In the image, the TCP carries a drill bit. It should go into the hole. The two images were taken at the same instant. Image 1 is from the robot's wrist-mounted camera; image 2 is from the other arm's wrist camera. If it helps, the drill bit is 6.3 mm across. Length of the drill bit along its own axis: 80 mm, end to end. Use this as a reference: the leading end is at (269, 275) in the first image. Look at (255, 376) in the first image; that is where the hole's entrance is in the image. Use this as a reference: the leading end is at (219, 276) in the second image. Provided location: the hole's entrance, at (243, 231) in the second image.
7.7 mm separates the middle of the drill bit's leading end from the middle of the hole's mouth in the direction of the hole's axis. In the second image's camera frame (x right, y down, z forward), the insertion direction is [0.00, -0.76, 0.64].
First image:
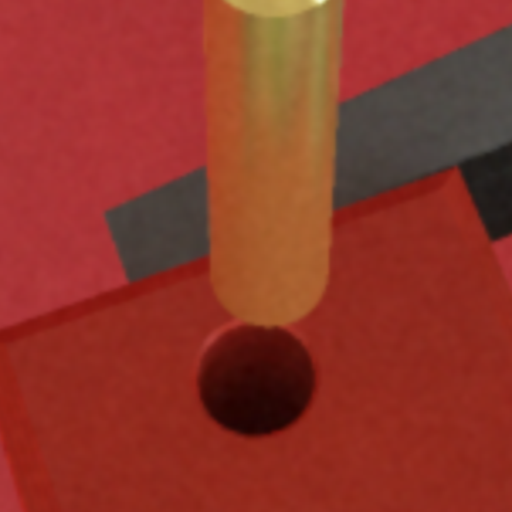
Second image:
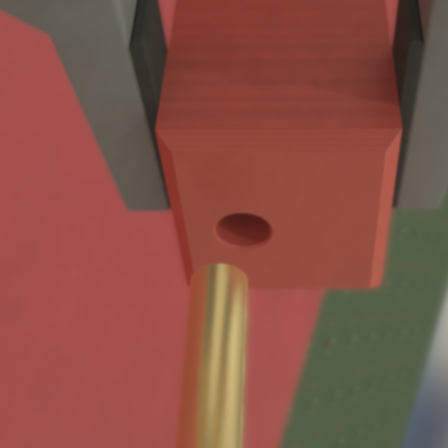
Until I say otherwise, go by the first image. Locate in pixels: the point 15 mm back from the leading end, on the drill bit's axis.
(271, 154)

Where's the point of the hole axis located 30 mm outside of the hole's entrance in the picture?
(235, 139)

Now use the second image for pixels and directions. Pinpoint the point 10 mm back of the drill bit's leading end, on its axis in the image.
(214, 354)

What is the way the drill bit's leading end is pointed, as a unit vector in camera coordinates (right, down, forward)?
[-0.01, -0.74, 0.67]

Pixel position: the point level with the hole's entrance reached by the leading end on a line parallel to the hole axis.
(223, 222)

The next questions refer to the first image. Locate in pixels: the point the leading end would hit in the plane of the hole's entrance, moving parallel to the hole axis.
(273, 330)

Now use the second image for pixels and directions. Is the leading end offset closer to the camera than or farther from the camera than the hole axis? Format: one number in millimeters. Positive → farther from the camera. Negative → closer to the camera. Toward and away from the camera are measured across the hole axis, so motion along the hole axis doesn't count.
-1.6

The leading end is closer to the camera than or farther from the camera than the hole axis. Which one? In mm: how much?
1.6 mm closer

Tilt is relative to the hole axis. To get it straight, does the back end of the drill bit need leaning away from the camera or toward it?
Away from the camera
